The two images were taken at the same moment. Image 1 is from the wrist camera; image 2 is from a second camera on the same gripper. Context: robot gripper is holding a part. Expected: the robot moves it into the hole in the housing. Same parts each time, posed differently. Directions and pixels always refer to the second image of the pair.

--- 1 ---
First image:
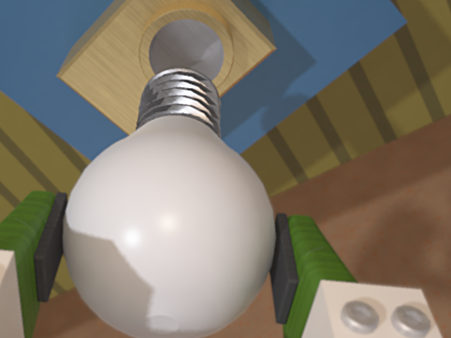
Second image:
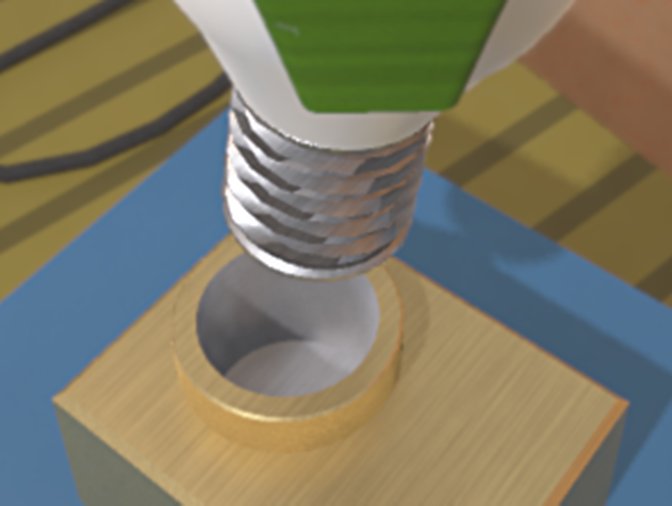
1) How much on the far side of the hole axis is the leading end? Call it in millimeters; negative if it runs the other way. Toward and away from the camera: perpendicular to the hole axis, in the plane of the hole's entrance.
-0.8

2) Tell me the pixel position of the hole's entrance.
(287, 315)

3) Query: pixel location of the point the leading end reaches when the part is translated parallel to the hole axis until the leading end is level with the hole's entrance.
(320, 317)

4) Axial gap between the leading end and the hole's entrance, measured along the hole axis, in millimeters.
24.6 mm

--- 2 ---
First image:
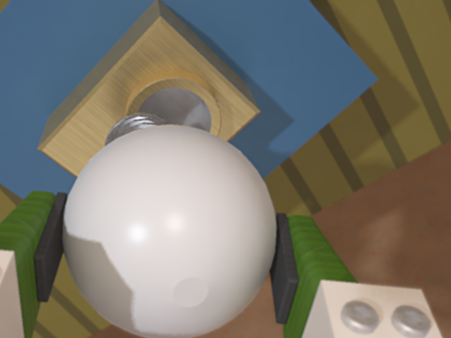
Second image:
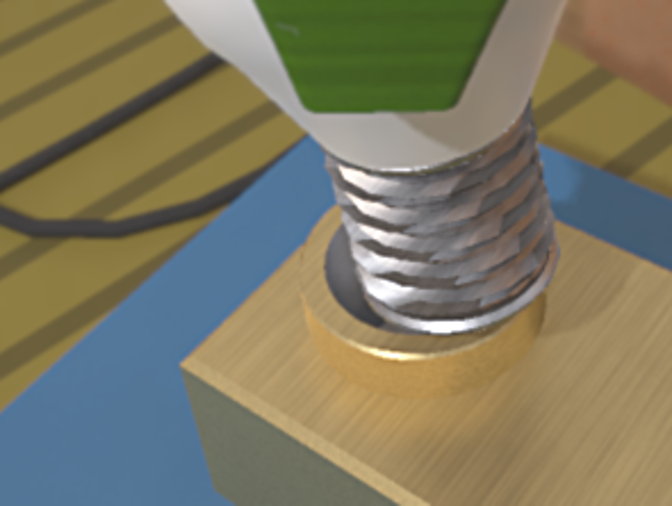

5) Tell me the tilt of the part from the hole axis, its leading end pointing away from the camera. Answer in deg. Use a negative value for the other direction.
-6.2

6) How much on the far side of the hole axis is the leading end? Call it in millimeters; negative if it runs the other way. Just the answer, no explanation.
-11.1

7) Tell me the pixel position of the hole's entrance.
(420, 257)

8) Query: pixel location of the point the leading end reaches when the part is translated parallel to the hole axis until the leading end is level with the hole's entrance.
(464, 317)

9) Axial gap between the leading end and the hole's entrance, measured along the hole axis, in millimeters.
9.4 mm

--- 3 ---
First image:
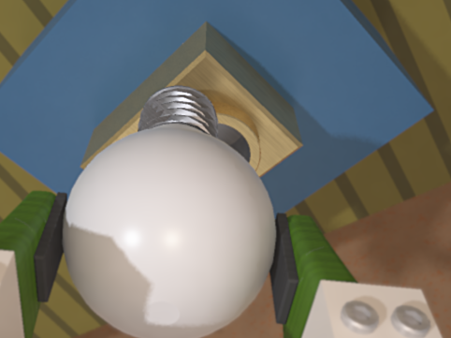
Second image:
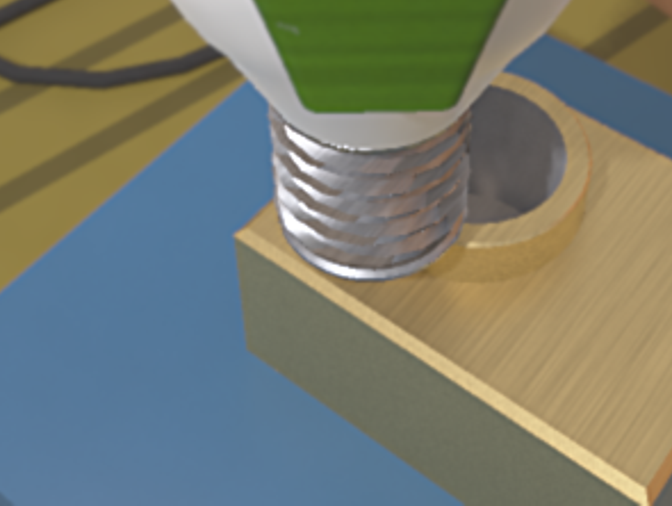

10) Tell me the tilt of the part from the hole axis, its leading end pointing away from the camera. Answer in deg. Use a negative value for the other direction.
-0.8

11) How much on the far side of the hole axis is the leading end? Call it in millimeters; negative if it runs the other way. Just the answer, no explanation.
-14.2

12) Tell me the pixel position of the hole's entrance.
(473, 149)

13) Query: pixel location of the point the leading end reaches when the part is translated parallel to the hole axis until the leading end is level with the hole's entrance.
(370, 224)

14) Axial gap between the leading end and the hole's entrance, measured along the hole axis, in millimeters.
3.4 mm

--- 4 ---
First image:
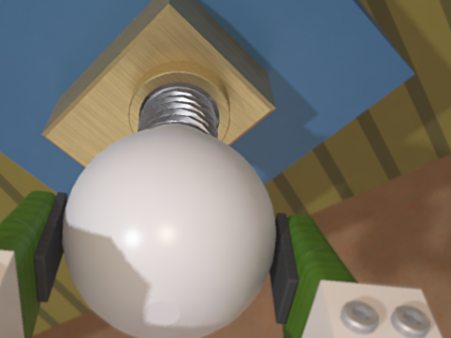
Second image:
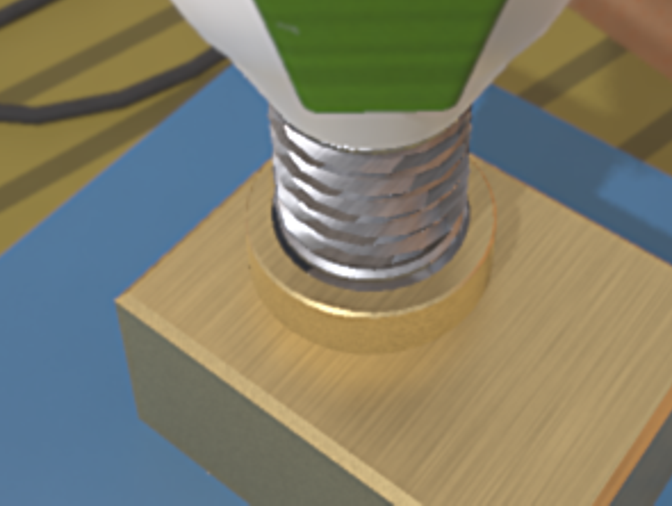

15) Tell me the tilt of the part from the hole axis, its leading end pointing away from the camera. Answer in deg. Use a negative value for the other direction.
0.0

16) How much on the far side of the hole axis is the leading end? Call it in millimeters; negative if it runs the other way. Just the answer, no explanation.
0.0

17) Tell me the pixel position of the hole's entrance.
(370, 209)

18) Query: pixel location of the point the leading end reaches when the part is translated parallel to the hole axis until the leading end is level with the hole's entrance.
(370, 209)

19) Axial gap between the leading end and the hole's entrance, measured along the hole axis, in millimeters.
0.2 mm

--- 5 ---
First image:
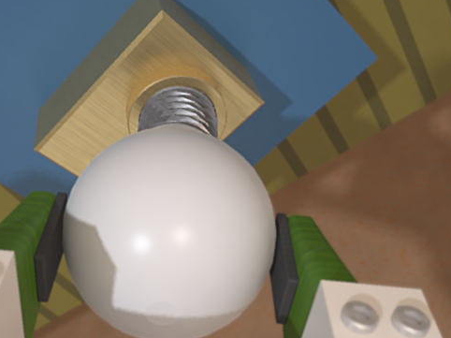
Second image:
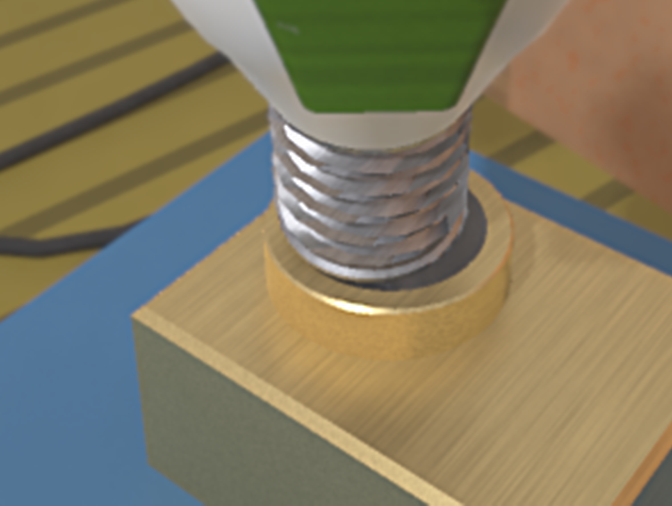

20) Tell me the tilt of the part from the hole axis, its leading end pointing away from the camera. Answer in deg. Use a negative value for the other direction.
10.7

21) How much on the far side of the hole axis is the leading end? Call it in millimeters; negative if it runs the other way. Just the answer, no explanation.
-0.3

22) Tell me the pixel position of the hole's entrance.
(388, 222)

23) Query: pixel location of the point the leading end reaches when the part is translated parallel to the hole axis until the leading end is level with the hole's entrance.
(370, 223)

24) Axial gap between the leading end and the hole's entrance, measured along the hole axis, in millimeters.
2.6 mm
